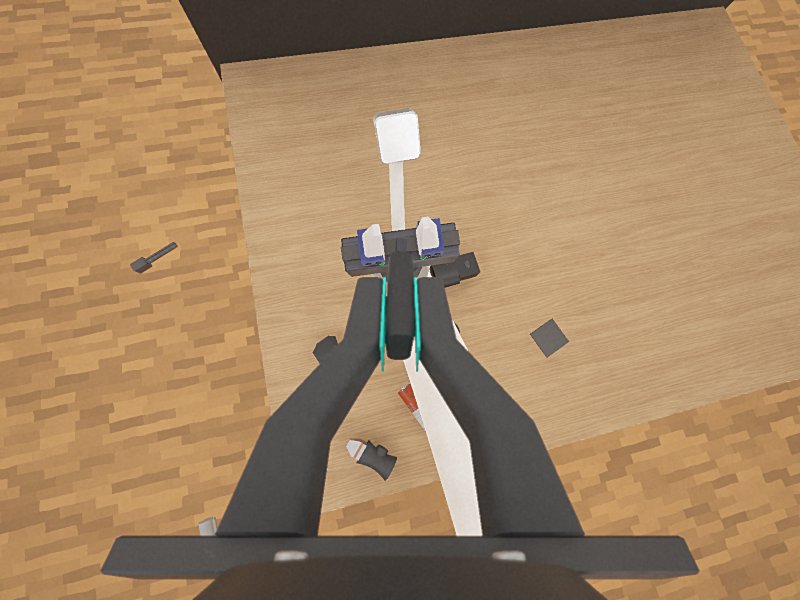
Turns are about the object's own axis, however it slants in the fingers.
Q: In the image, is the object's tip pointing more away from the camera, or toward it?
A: away

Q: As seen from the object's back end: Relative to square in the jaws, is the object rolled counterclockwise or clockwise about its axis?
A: clockwise
